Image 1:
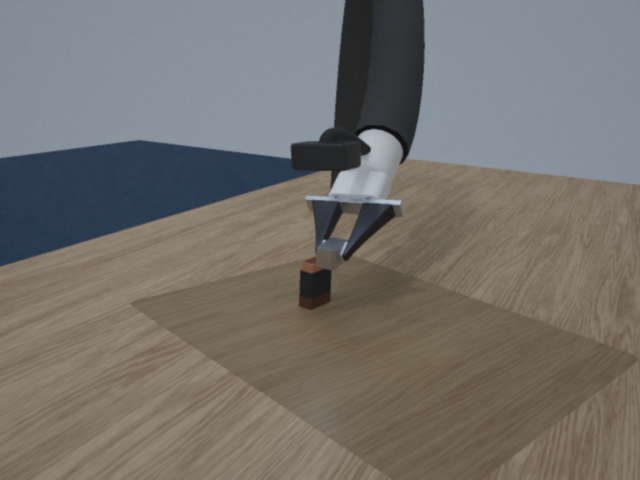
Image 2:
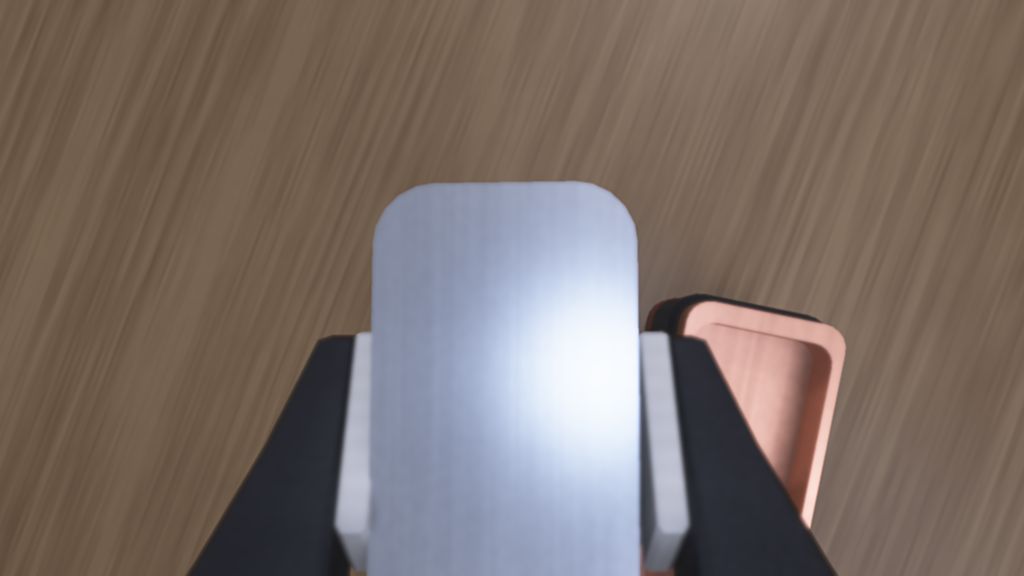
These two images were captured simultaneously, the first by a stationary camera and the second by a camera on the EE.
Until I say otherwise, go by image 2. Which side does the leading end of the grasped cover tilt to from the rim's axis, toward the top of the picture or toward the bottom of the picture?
Down
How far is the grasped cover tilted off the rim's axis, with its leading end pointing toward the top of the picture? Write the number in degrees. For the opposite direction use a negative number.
-3
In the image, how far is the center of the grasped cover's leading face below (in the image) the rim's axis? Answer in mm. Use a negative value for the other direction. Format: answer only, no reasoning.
-5.7
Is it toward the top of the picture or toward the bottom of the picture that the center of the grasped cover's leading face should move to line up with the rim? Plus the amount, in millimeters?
5.7 mm down
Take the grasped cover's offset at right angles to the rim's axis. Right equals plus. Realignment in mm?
19.5 mm
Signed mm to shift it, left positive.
-19.5 mm
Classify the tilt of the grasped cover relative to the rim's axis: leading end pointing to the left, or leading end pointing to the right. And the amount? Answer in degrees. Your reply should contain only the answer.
1 deg right
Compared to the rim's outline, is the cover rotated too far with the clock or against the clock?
against
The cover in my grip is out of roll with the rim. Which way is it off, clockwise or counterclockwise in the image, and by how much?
Counterclockwise, by 12°.
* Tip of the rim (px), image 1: [316, 259]
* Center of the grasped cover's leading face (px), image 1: [332, 262]
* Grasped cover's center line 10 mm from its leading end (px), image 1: [332, 252]
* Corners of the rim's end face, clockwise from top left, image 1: [300, 261], [320, 254], [332, 257], [312, 265]
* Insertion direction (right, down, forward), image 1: [-0.04, 0.96, 0.29]
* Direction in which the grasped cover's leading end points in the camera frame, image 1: [-0.02, 0.94, 0.34]
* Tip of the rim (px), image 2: [736, 477]
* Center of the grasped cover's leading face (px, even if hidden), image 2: [523, 416]
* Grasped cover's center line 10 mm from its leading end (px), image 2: [513, 421]
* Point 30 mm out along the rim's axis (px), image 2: [812, 560]
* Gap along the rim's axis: 2.3 mm
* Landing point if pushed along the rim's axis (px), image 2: [525, 413]
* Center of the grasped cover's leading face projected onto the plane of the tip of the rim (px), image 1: [332, 264]
